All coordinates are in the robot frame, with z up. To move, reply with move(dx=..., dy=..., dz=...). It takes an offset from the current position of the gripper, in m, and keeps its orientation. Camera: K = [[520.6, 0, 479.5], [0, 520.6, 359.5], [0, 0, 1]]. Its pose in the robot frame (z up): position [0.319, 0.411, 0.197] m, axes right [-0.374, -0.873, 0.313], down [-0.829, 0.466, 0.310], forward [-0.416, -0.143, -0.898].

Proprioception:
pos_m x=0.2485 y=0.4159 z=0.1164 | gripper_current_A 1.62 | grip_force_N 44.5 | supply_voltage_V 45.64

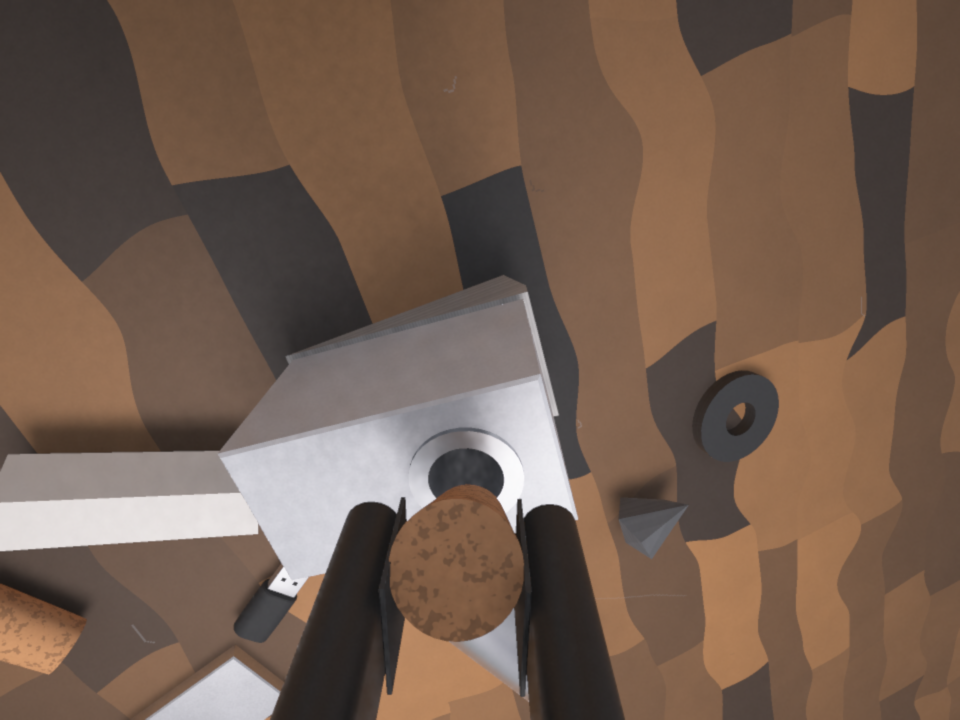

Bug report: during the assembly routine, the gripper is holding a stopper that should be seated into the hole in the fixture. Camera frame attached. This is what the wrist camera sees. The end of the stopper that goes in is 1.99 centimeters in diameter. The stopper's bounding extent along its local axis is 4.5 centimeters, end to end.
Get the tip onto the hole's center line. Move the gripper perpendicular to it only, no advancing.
move(dx=0.0012, dy=0.0004, dz=-0.0002)
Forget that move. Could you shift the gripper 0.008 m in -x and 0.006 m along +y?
move(dx=-0.0080, dy=0.0060, dz=0.0000)
